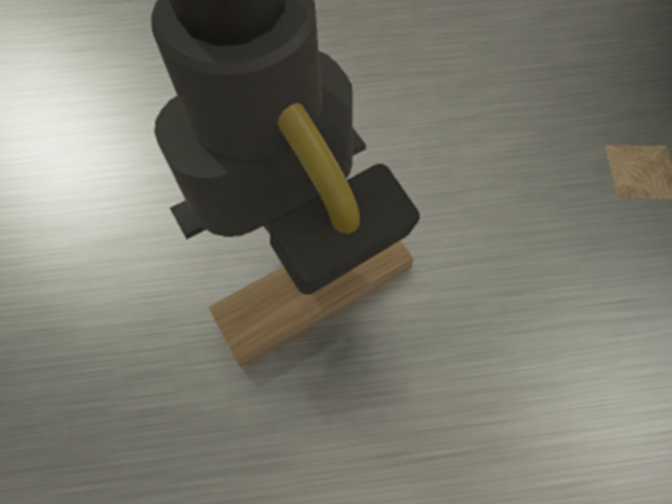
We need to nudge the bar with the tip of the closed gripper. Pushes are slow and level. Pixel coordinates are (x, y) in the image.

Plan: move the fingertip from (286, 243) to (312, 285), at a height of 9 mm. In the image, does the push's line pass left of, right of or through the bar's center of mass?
Through it

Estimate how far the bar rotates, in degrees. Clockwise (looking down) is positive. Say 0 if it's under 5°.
0
